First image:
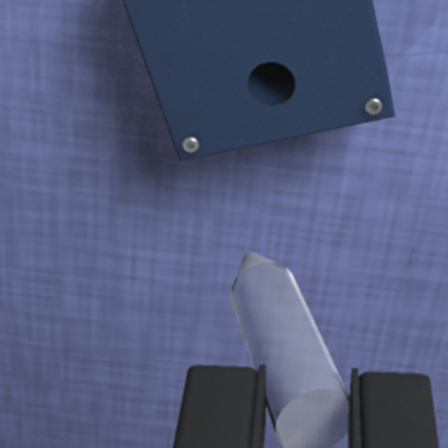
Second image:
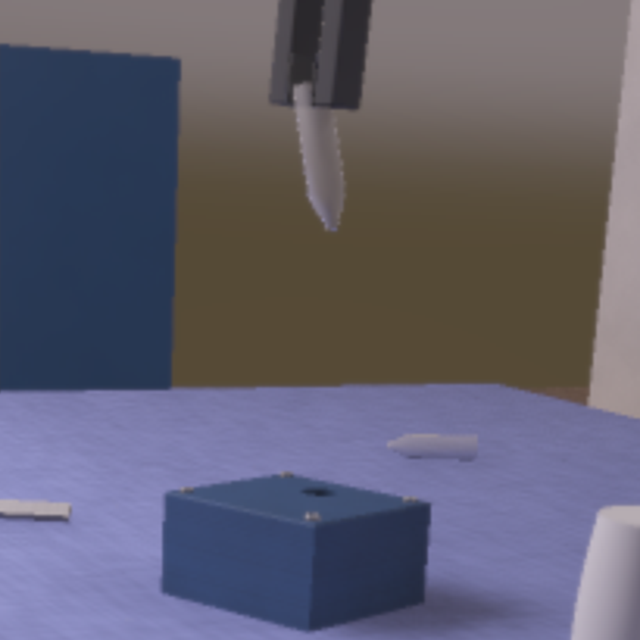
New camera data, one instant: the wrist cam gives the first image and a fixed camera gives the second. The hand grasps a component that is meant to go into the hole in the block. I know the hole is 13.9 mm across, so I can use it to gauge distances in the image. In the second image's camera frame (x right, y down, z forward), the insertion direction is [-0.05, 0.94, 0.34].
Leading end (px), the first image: (250, 259)
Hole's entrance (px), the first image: (271, 84)
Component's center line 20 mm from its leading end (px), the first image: (274, 319)
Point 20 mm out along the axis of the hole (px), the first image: (267, 114)
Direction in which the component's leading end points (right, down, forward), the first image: [-0.25, -0.42, 0.87]
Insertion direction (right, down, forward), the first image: [0.04, -0.48, 0.88]
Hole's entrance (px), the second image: (320, 492)
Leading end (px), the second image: (332, 229)
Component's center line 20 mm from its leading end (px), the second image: (323, 167)
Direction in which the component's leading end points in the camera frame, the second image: [0.15, 0.98, 0.13]
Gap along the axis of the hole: 0.088 m
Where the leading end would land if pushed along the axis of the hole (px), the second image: (317, 492)
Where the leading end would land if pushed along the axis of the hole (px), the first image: (273, 80)
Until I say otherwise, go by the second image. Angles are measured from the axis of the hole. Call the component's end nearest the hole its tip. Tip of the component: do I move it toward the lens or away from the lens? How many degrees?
Away from the lens, 12°
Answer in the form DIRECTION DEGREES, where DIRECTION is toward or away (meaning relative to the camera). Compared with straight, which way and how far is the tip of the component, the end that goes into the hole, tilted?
toward 12
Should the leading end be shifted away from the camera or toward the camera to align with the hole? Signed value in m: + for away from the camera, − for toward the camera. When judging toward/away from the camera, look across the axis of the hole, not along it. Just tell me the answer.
0.000
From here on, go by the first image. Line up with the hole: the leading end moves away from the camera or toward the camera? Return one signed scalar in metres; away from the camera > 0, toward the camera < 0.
0.001
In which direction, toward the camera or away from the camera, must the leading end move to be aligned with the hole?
Away
